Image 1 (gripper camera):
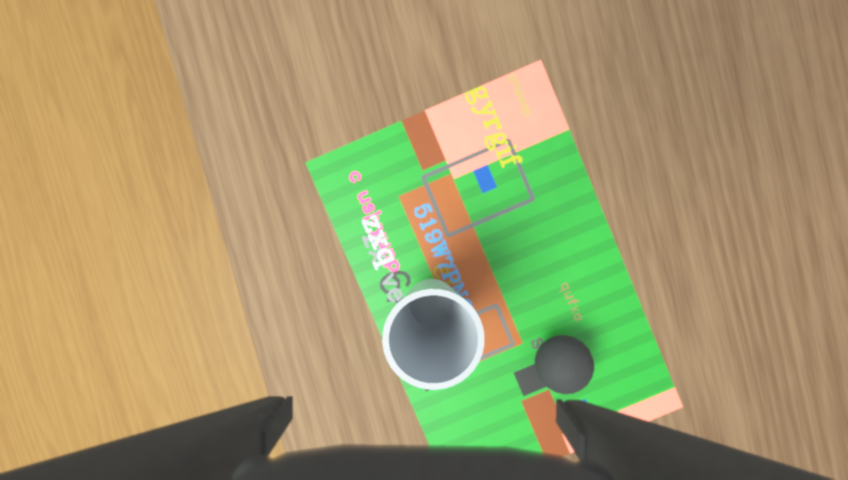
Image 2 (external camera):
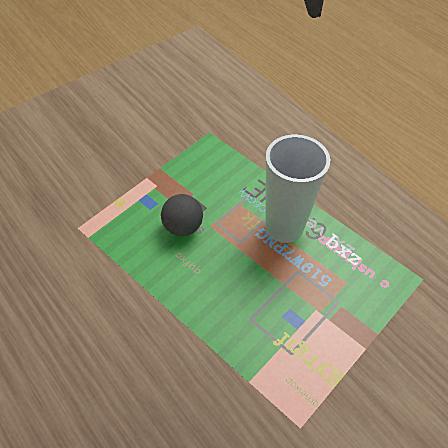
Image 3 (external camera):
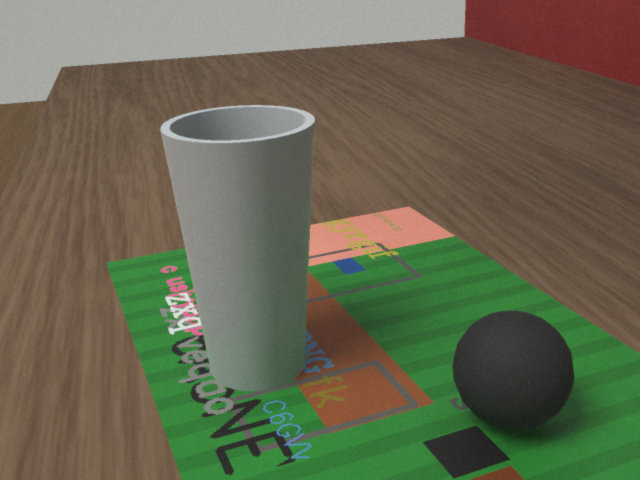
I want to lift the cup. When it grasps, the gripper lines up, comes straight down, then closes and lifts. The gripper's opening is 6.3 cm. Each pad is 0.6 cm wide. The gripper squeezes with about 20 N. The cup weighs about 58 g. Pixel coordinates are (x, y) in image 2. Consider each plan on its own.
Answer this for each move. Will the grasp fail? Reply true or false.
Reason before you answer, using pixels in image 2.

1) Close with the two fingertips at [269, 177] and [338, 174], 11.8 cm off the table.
Way in: clear.
Between the pads: nothing. They close 0.6 cm short of it.
Answer: true

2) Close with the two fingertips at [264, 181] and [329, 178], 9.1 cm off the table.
Way in: clear.
The fingers overlap it by 2.1 cm from their tips.
Width at the pads: 5.7 cm
Once gripped, the pads press on it about 10° from head-on.
Weight: about 58 g
Center of mass: [290, 195], 1.0 cm horizontally from the middle of where it's gripped
The pads can hold that.
Answer: false

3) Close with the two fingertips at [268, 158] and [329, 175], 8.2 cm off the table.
Way in: clear.
The fingers overlap it by 3.0 cm from their tips.
Width at the pads: 5.1 cm
Once gripped, the pads press on it about 10° from head-on.
Weight: about 58 g
Center of mass: [290, 195], 1.7 cm horizontally from the middle of where it's gripped
The pads can hold that.
Answer: false

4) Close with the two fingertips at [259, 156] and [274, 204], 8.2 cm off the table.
Way in: clear.
The fingers overlap it by 3.0 cm from their tips.
They meet a corner or a slope.
That's too steep for friction to hold.
Answer: true

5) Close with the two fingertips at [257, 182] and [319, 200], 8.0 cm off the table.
Way in: clear.
The fingers overlap it by 3.2 cm from their tips.
Width at the pads: 5.1 cm
Once gripped, the pads press on it about 20° from head-on.
Weight: about 58 g
Center of mass: [290, 195], 1.7 cm horizontally from the middle of where it's gripped
The pads can hold that.
Answer: false
